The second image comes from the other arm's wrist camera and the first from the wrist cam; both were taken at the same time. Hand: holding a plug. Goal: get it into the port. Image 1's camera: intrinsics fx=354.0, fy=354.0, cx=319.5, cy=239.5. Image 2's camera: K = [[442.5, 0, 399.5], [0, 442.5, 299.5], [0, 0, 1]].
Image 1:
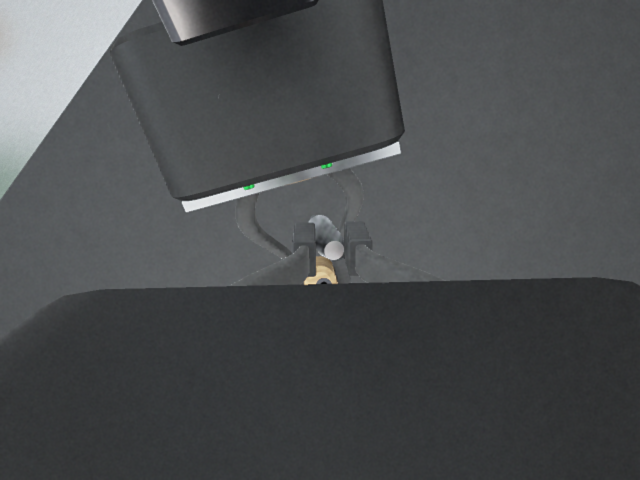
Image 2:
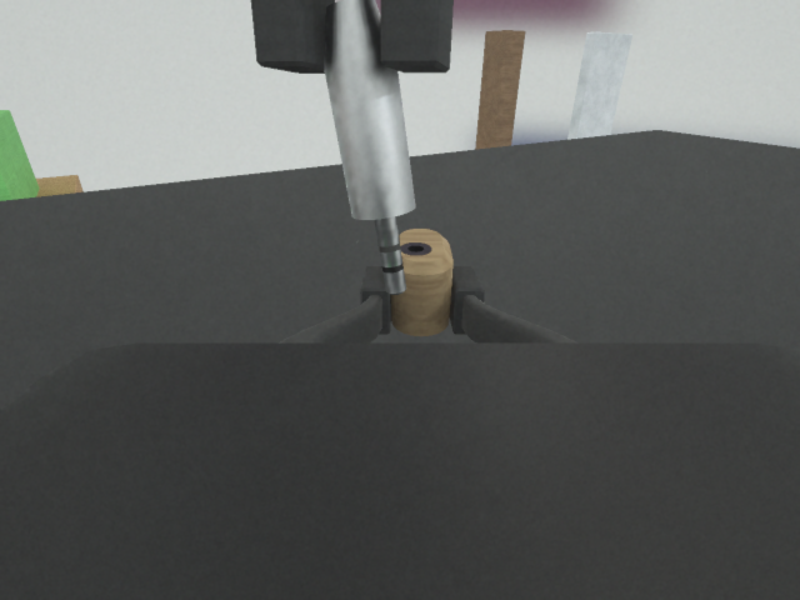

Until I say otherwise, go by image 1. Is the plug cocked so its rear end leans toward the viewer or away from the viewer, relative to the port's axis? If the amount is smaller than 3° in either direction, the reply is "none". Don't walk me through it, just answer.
Away
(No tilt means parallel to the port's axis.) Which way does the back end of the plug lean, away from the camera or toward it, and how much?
Away from the camera, 4.8 degrees.
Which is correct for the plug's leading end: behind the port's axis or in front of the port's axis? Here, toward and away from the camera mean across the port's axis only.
In front
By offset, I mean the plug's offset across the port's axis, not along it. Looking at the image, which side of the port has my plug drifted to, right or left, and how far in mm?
Left, 4 mm
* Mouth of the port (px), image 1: [324, 285]
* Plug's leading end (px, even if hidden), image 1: [314, 218]
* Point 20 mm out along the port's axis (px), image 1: [324, 302]
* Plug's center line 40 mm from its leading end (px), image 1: [333, 248]
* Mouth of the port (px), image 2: [415, 248]
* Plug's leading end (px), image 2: [396, 292]
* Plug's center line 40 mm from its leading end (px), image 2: [353, 20]
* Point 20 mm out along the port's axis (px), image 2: [417, 165]
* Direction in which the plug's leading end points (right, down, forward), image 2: [0.14, 0.90, 0.40]
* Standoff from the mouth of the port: 0.007 m
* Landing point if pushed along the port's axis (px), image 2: [397, 327]
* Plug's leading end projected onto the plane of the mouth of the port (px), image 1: [314, 215]
